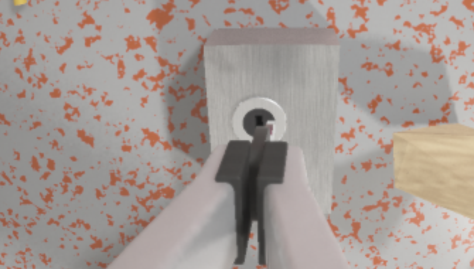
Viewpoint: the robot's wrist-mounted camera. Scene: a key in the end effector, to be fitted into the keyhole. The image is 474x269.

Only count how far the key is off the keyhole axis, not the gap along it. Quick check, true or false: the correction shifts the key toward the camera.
False
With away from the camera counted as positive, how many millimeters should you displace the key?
7 mm
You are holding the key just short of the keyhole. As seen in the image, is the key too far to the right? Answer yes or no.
Yes
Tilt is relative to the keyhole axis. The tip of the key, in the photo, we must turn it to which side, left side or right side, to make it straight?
left
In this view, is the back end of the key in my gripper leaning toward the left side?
Yes
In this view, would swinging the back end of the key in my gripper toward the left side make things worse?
Yes
